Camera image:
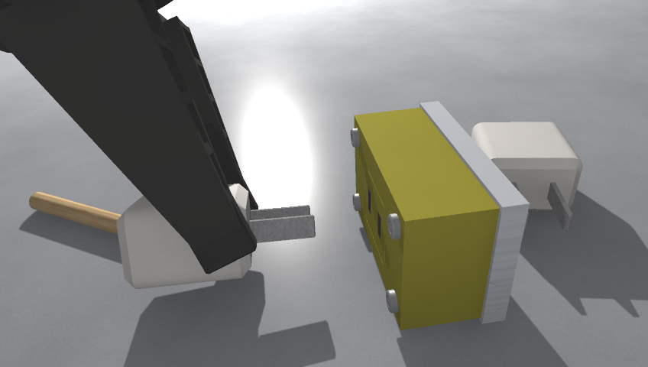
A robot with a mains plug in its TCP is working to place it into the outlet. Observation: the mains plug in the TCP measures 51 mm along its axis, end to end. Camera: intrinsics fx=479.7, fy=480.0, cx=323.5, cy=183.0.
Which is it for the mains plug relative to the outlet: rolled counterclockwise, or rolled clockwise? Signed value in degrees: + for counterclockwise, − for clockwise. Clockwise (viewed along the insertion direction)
22.1
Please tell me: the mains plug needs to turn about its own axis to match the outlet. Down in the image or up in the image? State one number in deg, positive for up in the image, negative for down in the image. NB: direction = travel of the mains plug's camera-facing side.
-22.1
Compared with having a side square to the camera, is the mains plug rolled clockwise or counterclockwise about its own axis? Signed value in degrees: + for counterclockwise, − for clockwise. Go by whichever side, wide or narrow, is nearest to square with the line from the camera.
-14.8
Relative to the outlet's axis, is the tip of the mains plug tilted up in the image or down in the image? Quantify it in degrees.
down, 2.2°
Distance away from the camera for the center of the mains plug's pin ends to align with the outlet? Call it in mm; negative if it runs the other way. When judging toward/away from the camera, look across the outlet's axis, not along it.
0
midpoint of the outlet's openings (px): (374,213)
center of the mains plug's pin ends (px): (312,220)
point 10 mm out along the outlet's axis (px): (341,217)
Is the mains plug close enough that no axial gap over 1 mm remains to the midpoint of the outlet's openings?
no
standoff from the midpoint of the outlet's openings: 19 mm
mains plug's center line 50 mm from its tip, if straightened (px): (140,243)
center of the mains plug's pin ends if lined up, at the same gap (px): (312,221)
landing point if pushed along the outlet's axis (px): (374,212)
